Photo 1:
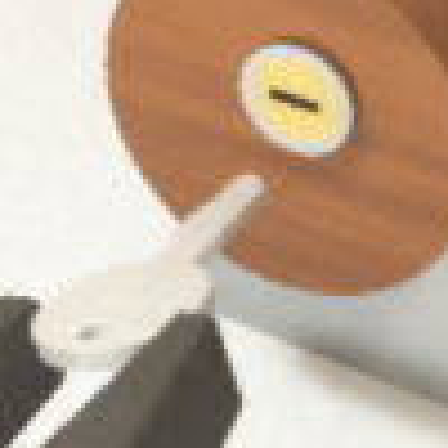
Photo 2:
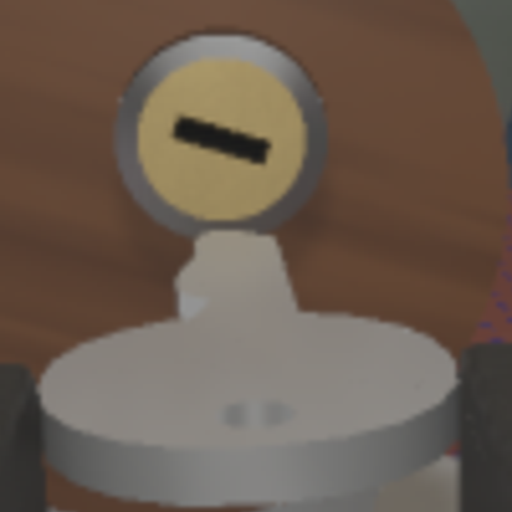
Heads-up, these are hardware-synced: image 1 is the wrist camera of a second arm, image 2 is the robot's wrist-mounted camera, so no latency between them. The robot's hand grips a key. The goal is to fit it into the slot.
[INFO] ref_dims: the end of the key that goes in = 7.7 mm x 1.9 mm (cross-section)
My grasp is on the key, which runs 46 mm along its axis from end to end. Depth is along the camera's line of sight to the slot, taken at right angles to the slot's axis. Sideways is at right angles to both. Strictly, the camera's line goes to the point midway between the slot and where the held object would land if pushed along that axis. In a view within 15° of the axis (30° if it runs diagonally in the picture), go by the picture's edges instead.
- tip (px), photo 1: (250, 181)
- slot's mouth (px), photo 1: (295, 100)
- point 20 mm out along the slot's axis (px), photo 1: (223, 175)
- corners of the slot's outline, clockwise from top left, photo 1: (270, 85), (321, 102), (320, 115), (269, 98)
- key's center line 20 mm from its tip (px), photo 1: (180, 254)
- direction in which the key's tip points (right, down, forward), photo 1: [0.54, -0.52, 0.66]
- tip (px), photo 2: (220, 243)
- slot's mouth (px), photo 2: (221, 139)
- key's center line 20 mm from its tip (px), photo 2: (234, 320)
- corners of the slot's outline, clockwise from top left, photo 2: (178, 113), (272, 141), (264, 166), (170, 138)
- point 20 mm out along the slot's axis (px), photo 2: (217, 208)
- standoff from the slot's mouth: 14.8 mm
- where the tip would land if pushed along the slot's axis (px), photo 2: (222, 189)
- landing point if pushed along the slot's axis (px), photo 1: (302, 126)
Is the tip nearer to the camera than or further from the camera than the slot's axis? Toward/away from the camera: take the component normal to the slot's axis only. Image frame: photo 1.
further
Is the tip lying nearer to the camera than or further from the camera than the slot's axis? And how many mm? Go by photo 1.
further, 2.7 mm
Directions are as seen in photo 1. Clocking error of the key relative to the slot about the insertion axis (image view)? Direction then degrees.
CCW 20 deg
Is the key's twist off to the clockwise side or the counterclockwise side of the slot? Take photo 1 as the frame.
counterclockwise
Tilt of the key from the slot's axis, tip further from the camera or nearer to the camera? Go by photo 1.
further
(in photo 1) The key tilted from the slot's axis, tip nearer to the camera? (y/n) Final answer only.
no
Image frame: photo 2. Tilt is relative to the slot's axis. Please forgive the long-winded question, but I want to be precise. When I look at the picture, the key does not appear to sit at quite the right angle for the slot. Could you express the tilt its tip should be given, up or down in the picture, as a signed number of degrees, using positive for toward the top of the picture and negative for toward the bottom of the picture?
+4°
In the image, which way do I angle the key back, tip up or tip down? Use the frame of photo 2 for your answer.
Tip up
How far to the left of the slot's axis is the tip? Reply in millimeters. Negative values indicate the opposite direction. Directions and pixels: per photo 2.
-0.1
